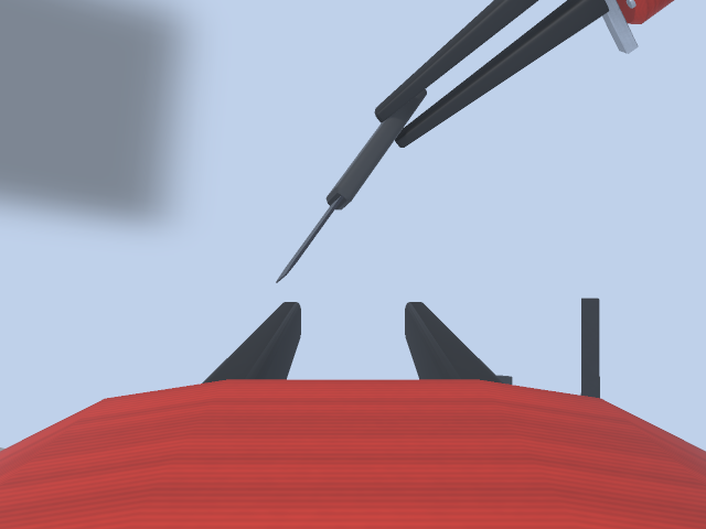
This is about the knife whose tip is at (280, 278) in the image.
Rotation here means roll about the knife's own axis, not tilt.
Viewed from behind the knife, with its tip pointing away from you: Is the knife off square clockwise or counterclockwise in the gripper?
clockwise
